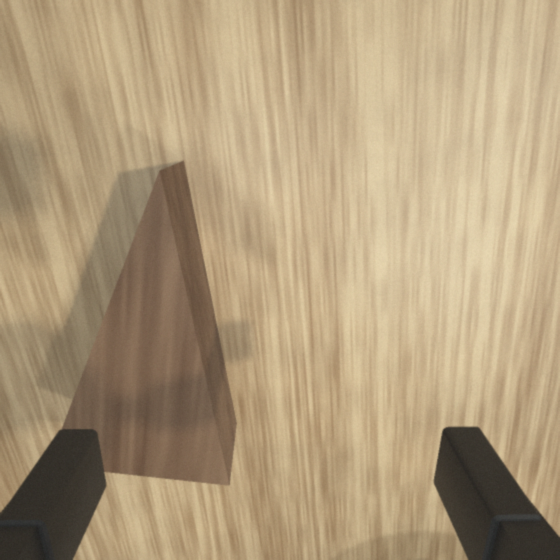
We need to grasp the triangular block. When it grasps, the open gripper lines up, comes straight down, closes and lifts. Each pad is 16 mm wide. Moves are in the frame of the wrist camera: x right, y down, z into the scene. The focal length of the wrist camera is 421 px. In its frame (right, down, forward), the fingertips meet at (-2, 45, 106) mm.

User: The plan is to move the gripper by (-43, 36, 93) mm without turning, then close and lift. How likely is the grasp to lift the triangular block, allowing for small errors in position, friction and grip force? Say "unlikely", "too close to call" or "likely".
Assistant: too close to call

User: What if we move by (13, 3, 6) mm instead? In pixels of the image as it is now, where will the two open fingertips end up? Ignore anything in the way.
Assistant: (161, 458) and (475, 456)
